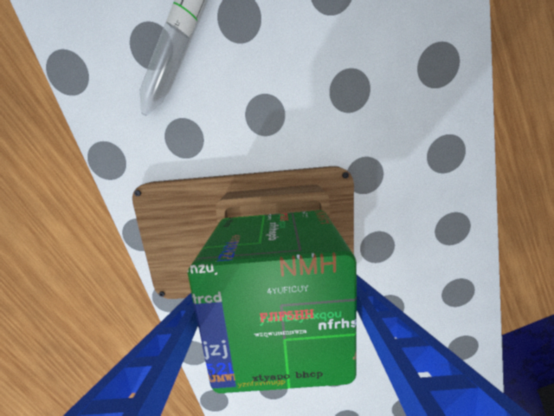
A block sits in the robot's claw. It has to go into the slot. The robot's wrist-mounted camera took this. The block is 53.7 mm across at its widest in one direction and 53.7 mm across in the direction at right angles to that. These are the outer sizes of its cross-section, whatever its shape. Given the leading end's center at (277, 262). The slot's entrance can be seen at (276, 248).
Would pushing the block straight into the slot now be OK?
Yes. It's lined up and straight, so guide it straight in.
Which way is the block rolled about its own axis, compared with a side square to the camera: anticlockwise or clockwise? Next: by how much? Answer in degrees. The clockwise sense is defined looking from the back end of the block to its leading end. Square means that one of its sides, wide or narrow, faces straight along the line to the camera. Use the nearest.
Anticlockwise, 4 deg
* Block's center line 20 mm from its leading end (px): (277, 284)
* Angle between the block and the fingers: 3 deg
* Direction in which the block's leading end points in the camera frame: [0.00, -0.27, 0.96]
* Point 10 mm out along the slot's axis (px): (276, 256)
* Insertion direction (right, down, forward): [0.00, -0.27, 0.96]
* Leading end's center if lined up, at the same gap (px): (276, 262)
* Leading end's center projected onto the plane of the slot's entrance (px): (276, 248)
